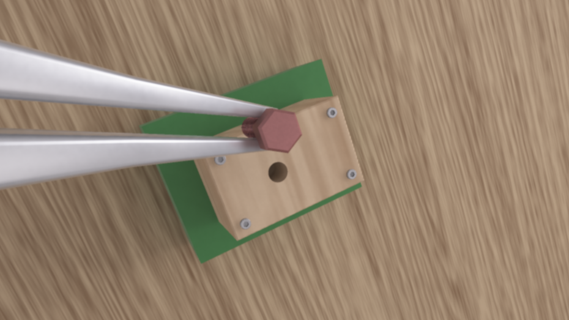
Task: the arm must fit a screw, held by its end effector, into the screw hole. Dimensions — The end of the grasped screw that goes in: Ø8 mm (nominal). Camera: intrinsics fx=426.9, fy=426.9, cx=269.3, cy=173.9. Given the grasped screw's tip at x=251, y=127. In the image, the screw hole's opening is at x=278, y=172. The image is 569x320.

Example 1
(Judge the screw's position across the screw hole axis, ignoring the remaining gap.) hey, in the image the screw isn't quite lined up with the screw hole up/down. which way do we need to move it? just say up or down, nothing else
down
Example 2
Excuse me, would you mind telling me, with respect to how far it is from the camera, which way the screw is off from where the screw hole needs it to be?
Too near the camera
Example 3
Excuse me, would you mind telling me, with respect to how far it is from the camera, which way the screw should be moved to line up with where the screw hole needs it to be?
Farther from the camera
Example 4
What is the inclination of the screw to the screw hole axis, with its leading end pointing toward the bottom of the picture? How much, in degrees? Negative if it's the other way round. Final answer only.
-1
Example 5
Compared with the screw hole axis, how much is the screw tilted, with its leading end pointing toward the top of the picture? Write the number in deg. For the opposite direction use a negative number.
1
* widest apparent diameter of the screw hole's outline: 21 px
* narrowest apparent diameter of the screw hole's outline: 19 px
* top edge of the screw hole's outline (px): x=280, y=162
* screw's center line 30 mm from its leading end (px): x=279, y=130
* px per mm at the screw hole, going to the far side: 2.3
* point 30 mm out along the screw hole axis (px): x=307, y=182
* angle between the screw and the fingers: 68 degrees
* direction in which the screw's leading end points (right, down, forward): [-0.32, -0.14, 0.94]
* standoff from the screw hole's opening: 11.0 mm
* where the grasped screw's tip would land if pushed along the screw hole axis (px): x=243, y=126
